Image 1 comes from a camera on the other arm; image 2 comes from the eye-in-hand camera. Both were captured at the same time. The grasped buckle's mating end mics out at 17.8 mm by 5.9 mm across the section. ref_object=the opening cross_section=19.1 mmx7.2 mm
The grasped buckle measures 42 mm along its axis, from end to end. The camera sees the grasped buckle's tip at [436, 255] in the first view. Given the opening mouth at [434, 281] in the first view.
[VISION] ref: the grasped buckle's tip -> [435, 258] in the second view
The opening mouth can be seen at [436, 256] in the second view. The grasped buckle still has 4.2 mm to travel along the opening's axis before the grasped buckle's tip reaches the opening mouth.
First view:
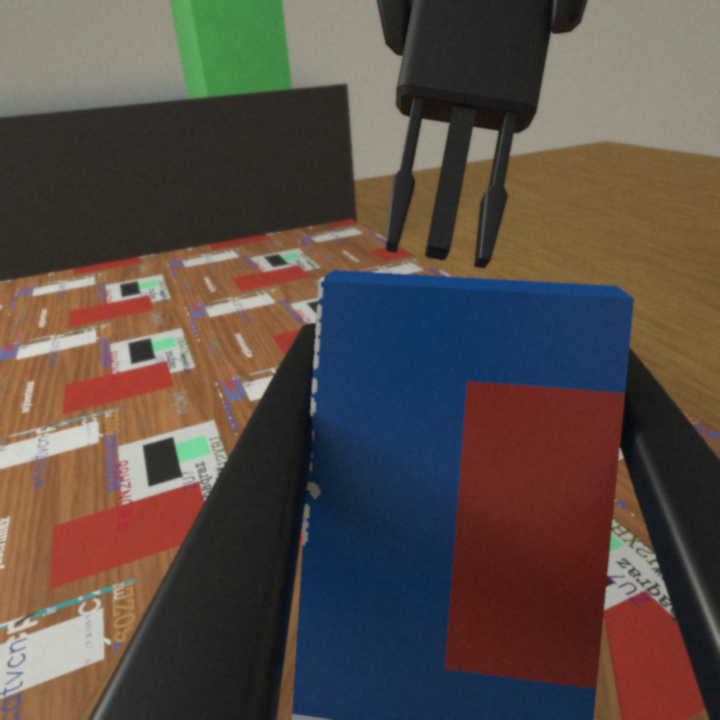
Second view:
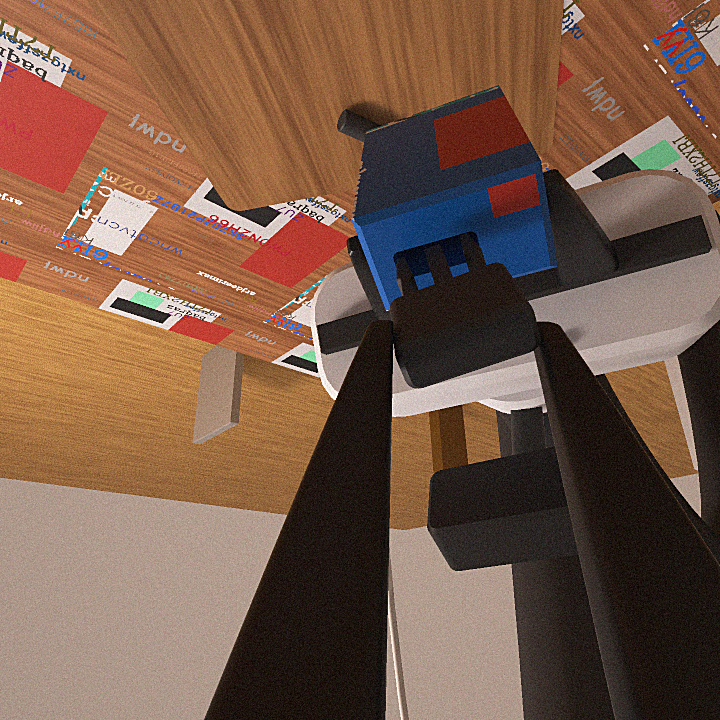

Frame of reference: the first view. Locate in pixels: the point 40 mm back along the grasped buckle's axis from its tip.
[482, 11]

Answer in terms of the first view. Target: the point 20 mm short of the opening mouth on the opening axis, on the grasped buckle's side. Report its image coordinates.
[444, 148]

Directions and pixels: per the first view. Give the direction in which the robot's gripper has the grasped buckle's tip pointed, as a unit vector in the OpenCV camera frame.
[-0.19, 0.98, -0.05]

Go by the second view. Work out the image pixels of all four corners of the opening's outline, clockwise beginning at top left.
[391, 253], [475, 229], [482, 258], [400, 280]

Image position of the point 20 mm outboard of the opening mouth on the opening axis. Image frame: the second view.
[441, 304]

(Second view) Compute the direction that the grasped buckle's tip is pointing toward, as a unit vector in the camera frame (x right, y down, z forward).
[0.00, -0.49, 0.87]

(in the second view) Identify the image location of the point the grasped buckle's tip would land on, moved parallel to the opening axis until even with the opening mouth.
[434, 249]

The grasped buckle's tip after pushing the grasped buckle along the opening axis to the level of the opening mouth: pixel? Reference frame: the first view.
[434, 282]

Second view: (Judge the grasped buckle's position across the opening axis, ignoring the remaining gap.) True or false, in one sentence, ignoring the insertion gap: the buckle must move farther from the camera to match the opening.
True, it must move farther from the camera.

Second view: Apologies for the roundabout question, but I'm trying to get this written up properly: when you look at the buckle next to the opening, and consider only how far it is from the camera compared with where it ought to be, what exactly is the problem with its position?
It's too close to the camera

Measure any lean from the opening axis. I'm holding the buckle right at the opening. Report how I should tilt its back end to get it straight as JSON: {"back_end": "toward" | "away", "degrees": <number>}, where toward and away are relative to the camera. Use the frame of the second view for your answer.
{"back_end": "away", "degrees": 8}

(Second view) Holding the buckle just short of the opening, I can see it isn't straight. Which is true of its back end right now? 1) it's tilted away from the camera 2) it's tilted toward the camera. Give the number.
2

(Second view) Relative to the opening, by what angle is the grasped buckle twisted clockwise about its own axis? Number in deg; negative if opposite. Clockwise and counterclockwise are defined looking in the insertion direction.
-3

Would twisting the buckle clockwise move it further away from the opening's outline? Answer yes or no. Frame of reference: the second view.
No

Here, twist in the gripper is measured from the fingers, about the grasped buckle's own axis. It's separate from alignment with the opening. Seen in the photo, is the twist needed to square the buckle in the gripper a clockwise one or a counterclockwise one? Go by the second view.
It's a clockwise twist.

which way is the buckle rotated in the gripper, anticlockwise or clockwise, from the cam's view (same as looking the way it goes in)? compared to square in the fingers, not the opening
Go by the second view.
anticlockwise

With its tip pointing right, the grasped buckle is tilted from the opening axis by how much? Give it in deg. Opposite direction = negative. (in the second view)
-5

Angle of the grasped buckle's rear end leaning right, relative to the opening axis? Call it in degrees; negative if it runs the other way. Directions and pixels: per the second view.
5

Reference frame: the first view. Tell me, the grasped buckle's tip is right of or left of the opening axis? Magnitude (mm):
0.0 mm
